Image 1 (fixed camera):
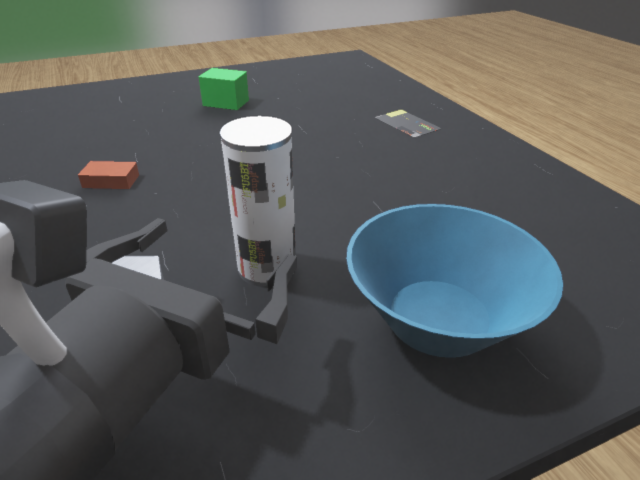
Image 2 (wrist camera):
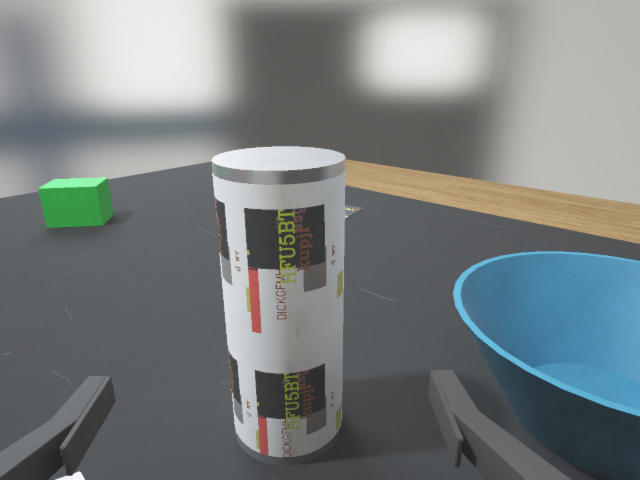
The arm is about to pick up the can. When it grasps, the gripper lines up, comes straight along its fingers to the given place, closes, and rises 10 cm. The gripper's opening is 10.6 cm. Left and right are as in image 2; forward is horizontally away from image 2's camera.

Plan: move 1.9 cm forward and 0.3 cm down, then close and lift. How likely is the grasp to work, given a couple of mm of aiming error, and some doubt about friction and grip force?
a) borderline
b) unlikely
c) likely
b

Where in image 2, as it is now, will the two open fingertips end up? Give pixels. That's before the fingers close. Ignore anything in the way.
(137, 362) and (418, 357)
